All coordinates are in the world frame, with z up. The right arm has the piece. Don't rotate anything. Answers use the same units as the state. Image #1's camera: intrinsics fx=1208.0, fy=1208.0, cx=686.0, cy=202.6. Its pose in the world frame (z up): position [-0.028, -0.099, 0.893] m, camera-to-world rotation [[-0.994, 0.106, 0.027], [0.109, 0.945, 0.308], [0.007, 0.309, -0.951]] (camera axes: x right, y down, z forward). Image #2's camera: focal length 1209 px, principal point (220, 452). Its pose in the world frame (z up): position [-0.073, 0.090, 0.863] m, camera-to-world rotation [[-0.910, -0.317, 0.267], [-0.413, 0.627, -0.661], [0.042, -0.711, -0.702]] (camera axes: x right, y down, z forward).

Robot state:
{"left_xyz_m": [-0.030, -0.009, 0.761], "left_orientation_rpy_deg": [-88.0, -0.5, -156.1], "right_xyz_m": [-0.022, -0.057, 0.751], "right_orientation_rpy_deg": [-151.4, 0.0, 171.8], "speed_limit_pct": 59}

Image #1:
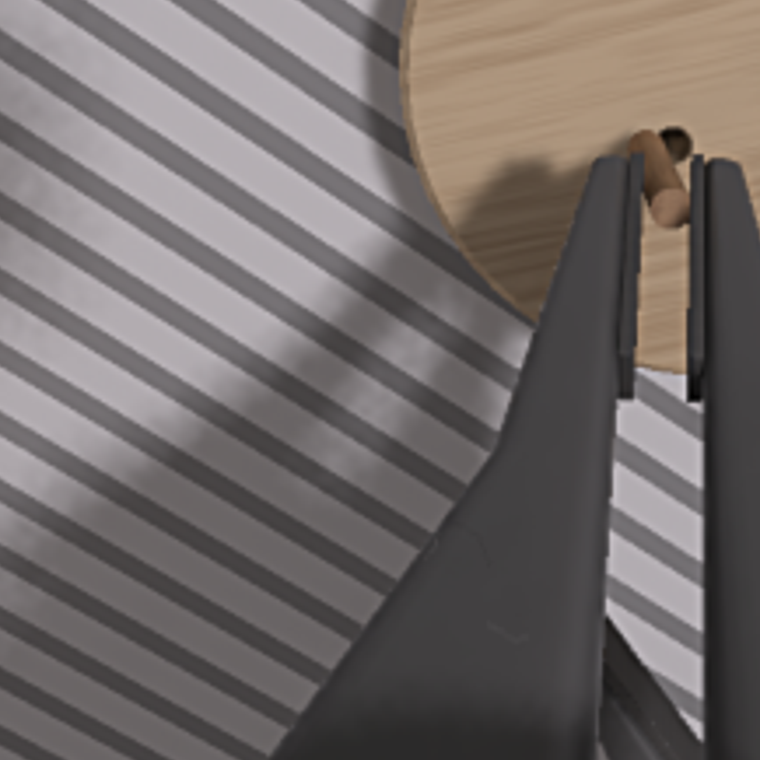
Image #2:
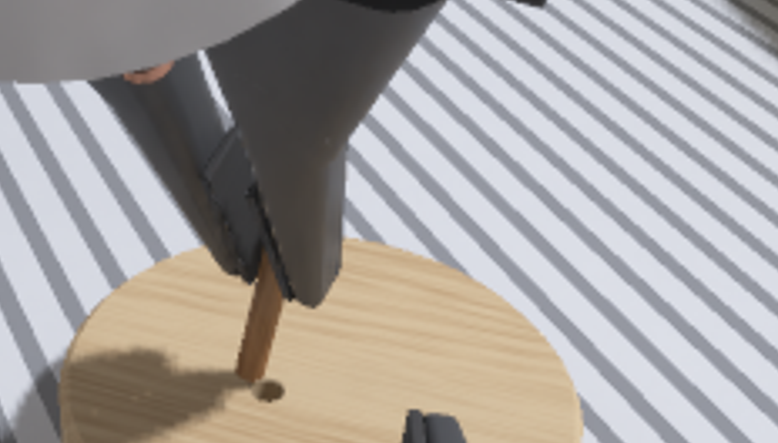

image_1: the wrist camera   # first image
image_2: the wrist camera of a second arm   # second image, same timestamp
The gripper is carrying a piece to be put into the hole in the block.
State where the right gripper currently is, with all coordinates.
[-0.022, -0.057, 0.751]
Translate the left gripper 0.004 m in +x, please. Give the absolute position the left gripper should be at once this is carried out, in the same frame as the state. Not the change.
[-0.026, -0.009, 0.761]
